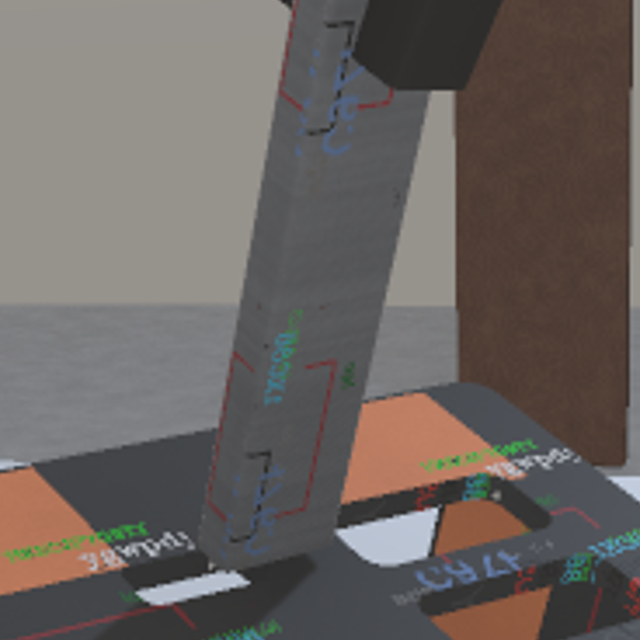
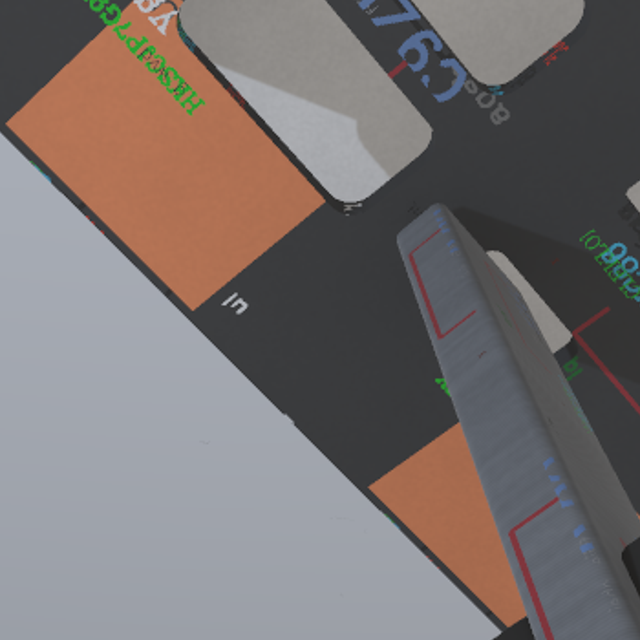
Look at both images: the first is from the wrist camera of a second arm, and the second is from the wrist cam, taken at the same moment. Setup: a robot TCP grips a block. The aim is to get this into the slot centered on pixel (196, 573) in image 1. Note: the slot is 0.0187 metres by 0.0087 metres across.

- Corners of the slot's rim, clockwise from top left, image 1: [114, 569], [239, 541], [277, 577], [151, 607]
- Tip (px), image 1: [265, 545]
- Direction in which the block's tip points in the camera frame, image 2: [-0.04, -0.50, 0.86]
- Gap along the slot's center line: 1.6 mm
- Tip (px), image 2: [459, 267]
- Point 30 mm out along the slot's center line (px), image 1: [233, 362]

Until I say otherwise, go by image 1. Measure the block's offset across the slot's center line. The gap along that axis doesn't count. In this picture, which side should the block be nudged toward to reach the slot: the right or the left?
It should be nudged toward the left.

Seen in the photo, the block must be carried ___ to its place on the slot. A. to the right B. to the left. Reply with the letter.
B
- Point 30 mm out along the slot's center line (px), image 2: [552, 443]

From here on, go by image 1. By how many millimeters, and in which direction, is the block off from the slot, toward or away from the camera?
6.8 mm away from the camera

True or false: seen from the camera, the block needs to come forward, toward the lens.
True
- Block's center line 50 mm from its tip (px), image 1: [334, 195]

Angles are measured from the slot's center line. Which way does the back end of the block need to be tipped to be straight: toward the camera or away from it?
The back end needs to be tipped away from the camera.

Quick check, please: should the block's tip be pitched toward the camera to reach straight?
Yes
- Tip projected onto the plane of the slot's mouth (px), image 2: [458, 262]
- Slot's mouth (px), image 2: [512, 319]
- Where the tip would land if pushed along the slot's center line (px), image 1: [263, 555]
